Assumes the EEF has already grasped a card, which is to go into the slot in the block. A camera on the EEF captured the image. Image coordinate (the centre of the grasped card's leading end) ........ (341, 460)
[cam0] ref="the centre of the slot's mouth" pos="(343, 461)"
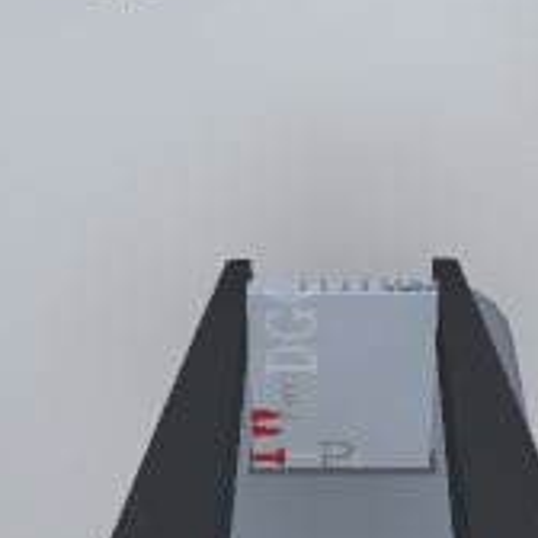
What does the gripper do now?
It's lined up and straight, so slide it straight in.
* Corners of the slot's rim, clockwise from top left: (250, 448), (435, 447), (437, 475), (248, 476)
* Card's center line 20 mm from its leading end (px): (342, 354)
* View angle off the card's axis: 35°
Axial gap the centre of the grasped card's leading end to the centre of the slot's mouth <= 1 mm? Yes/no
Yes
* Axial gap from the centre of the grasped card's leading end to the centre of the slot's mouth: 0.2 mm
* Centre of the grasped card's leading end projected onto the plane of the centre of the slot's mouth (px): (341, 461)
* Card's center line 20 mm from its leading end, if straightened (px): (341, 354)
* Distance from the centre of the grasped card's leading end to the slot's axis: 0.2 mm
